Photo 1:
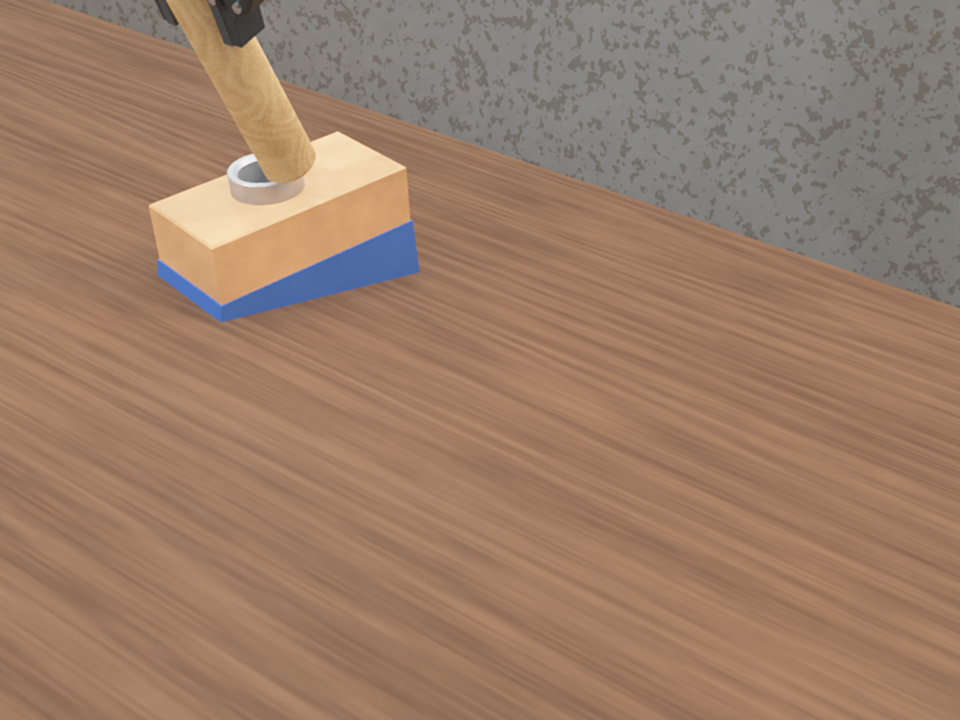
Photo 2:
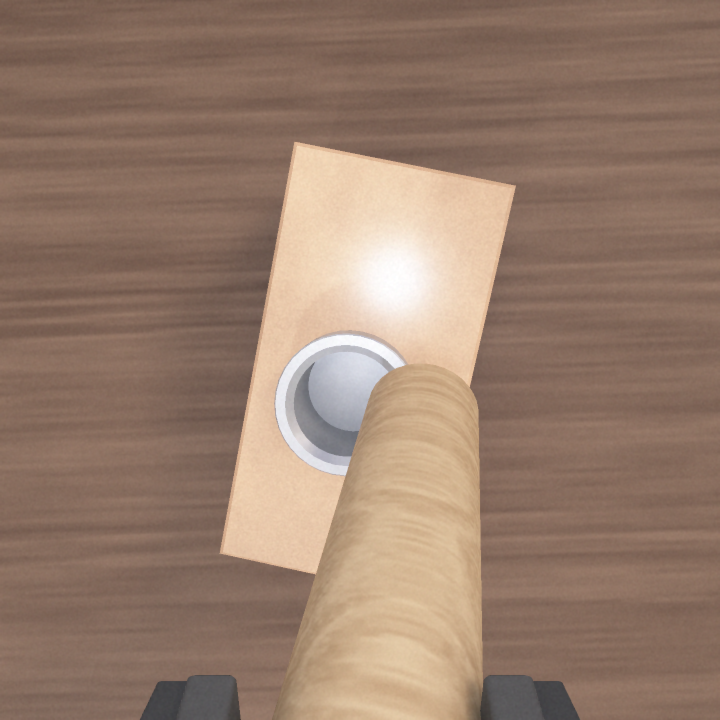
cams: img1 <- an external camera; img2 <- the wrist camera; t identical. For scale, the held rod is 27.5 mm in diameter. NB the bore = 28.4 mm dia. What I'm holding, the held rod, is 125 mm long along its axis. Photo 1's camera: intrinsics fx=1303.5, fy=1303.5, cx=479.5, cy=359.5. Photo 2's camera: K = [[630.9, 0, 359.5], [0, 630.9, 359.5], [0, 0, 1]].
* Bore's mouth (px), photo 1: [264, 168]
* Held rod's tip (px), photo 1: [292, 167]
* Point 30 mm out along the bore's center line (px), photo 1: [256, 114]
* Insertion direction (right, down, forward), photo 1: [0.04, 0.81, 0.58]
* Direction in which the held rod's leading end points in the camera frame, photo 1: [0.31, 0.65, 0.69]
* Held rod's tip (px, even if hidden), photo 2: [422, 409]
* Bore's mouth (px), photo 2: [346, 406]
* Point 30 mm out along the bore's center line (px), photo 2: [335, 433]
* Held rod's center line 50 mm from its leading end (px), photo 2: [403, 546]
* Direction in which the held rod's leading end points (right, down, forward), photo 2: [0.16, -0.43, 0.89]
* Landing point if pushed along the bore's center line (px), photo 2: [421, 404]
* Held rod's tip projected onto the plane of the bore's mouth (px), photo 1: [293, 177]
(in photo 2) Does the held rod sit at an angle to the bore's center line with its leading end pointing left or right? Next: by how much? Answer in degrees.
Right, 6°
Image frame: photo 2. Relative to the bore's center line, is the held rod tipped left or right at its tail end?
Left
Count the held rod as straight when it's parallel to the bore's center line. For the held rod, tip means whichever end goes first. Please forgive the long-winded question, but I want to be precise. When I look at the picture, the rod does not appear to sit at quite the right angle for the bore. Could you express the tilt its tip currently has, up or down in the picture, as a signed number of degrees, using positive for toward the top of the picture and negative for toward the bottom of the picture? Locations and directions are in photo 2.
+18°
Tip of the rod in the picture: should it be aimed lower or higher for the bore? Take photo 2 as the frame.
lower
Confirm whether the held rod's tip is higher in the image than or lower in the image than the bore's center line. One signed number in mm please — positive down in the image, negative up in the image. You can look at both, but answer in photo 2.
-0.7
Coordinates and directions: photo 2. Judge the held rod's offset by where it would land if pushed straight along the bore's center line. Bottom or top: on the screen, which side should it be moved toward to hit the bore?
bottom
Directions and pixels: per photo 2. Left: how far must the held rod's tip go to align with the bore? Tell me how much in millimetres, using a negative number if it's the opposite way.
19.8
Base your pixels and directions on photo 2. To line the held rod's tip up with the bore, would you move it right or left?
Left
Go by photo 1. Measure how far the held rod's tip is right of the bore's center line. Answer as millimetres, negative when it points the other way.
13.7
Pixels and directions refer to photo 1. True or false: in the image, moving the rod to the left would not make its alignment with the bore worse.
True
